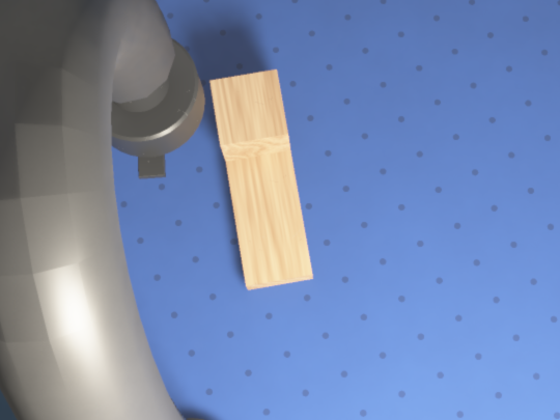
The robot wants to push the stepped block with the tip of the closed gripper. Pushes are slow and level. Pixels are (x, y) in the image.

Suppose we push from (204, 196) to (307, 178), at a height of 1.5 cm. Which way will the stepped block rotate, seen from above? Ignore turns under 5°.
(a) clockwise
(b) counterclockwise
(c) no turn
b
